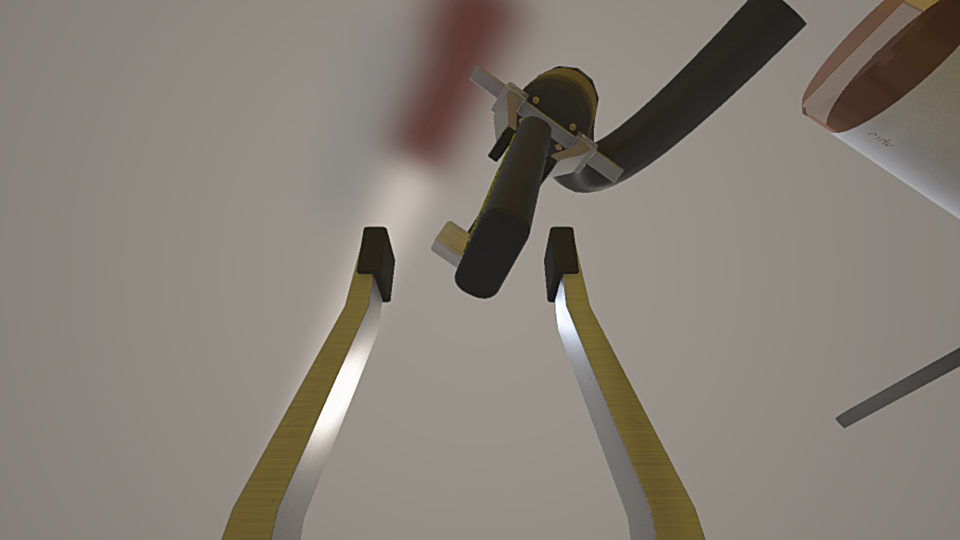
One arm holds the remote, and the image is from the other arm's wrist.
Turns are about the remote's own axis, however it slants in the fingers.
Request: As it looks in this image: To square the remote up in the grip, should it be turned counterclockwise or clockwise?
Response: clockwise
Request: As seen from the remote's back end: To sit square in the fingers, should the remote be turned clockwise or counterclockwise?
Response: counterclockwise
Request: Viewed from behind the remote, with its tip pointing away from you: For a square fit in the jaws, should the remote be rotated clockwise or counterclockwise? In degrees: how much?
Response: 8° counterclockwise
